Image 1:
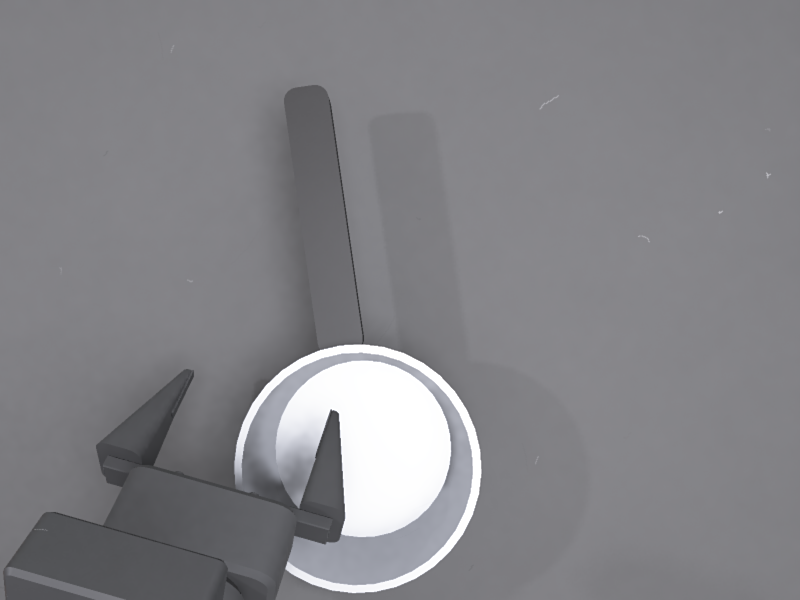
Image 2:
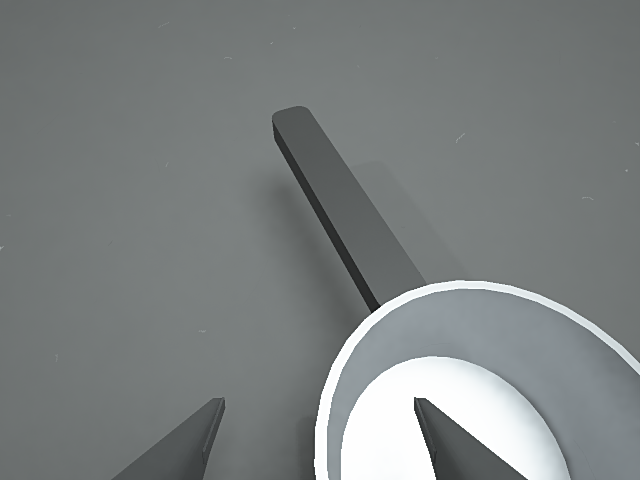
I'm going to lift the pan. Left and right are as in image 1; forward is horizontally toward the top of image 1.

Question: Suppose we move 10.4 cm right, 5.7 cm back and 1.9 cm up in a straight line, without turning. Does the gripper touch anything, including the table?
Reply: Yes.
